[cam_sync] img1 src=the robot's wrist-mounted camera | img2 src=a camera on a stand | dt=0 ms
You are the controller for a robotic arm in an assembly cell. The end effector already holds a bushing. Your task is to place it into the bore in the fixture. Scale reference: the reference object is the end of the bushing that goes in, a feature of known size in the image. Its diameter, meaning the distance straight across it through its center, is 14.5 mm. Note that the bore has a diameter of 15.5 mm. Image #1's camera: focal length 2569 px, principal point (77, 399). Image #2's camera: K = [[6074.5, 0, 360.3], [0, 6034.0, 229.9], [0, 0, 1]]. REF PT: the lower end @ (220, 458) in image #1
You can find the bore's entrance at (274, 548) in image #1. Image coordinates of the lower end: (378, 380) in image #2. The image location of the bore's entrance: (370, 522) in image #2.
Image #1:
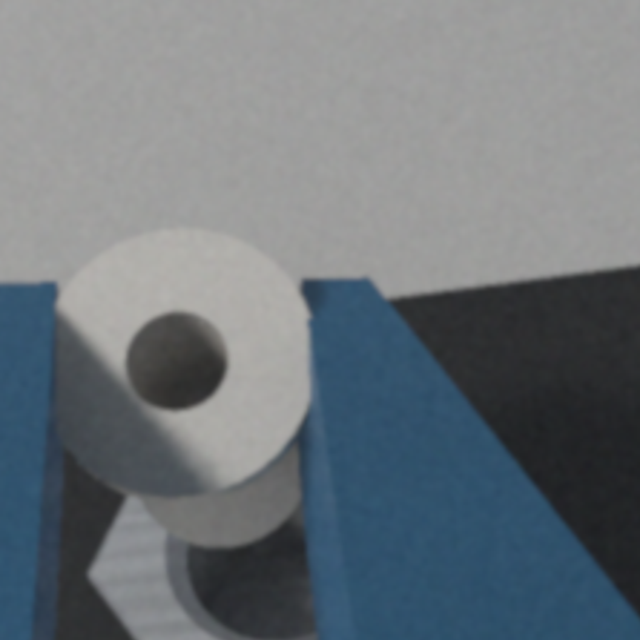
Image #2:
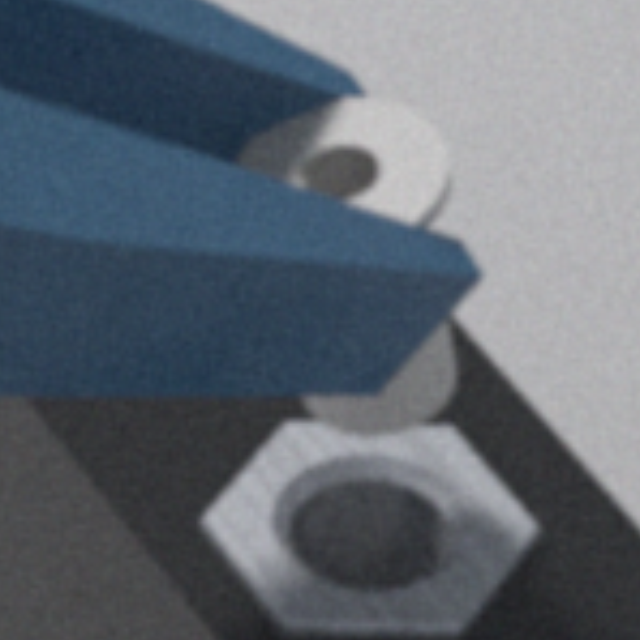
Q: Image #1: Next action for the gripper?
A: Tilt the bushing's top 3° to the right and 10° further from the camera, pivoting on its lower end. Shift the bushing 2.7 mm to the right and 2.1 mm nearer to the camera. Then slide it straight in.
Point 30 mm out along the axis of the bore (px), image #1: (241, 393)
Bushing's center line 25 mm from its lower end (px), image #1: (181, 372)
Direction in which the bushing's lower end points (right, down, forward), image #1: [0.16, 0.27, 0.95]
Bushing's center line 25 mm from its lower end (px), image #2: (344, 194)
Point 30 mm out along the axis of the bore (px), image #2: (386, 289)
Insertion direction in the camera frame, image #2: [-0.05, 0.75, 0.66]
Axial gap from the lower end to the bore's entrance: 15.4 mm
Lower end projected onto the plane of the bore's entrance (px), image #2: (371, 497)
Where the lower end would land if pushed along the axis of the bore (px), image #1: (239, 534)
